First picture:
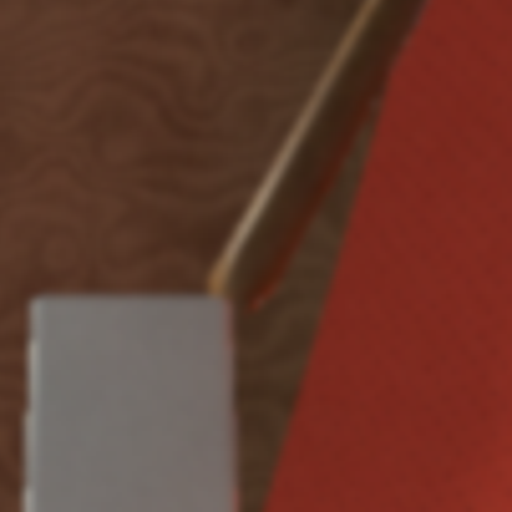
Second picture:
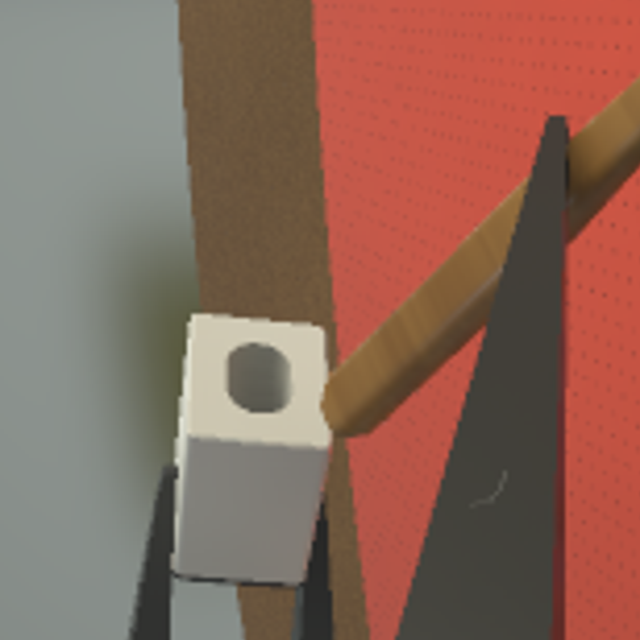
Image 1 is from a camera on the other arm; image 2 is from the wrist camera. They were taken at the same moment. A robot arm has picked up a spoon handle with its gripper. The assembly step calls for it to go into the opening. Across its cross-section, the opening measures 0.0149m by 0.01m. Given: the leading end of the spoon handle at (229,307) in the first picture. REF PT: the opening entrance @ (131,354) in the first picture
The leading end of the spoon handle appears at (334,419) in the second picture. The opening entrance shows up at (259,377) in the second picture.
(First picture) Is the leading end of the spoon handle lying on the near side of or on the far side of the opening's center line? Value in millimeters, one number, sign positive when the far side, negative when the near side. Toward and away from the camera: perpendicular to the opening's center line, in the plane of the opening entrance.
-8.0

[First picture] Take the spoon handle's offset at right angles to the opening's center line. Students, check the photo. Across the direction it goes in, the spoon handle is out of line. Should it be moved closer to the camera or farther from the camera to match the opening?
Farther

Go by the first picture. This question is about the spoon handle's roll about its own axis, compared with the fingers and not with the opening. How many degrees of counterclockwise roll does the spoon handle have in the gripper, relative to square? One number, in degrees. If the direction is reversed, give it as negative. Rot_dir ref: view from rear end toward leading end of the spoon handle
34

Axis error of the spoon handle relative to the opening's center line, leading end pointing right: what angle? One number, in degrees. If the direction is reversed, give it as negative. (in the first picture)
-27

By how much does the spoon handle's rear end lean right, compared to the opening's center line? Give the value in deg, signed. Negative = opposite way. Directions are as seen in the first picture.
27

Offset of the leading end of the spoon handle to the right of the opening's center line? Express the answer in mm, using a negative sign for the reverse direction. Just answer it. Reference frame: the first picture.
11.1

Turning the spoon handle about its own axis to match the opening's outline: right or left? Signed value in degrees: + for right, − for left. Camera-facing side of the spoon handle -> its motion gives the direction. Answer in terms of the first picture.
-19
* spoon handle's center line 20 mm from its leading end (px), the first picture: (301,177)
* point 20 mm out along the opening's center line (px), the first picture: (131,211)
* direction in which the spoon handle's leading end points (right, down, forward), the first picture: [-0.45, 0.72, -0.52]
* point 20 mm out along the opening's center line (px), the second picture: (274,284)
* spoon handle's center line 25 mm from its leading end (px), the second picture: (436,320)
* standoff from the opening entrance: 1.2 mm
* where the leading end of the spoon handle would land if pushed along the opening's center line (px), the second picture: (332,424)
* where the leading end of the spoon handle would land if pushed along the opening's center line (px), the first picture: (229,316)

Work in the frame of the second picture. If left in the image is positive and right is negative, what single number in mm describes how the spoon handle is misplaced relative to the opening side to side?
-12.1 mm
